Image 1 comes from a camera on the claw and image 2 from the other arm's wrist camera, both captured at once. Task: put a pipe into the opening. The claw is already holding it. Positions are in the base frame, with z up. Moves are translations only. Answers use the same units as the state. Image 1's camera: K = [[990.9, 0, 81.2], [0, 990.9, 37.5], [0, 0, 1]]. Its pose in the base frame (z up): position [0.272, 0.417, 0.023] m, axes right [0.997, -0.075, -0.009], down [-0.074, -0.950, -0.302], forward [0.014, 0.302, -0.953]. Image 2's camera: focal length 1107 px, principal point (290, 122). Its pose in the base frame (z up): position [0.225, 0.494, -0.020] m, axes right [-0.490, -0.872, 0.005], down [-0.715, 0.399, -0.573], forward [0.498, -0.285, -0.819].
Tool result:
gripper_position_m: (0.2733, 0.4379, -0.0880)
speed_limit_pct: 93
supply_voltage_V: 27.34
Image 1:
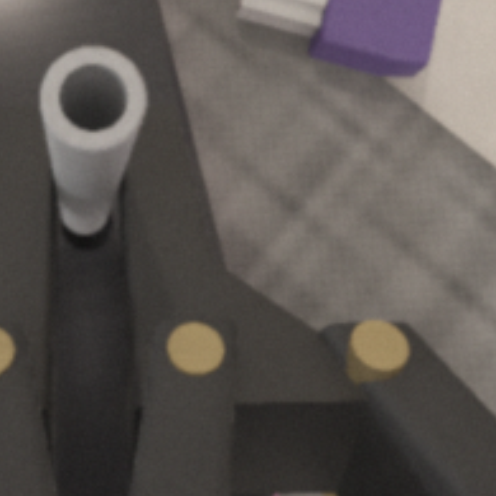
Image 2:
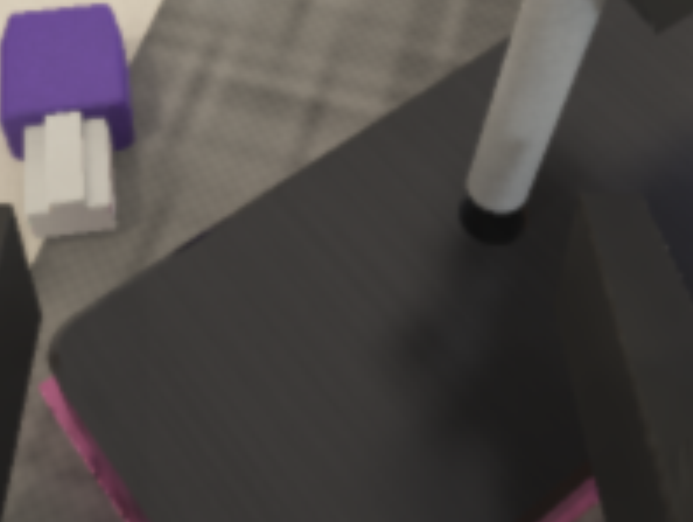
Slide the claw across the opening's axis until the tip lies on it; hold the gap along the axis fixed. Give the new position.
(0.2735, 0.4368, -0.0880)
